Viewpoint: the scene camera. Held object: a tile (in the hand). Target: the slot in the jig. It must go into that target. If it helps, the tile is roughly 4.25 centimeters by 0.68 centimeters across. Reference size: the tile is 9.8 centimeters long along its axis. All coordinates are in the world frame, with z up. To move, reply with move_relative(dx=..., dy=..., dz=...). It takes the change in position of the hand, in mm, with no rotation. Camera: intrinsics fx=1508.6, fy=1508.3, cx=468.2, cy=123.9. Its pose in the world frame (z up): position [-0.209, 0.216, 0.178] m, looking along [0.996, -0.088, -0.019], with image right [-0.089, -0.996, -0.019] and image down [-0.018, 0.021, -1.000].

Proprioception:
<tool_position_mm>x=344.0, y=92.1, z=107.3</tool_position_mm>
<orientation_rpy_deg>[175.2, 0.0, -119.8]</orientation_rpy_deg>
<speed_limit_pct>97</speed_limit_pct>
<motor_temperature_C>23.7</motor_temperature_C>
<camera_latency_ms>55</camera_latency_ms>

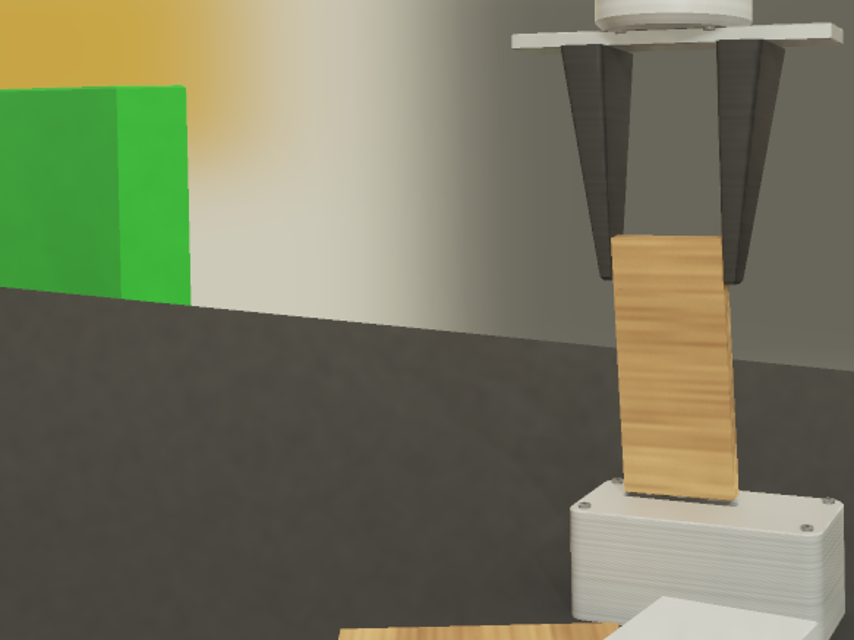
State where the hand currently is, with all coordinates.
x=344.0, y=92.1, z=107.3
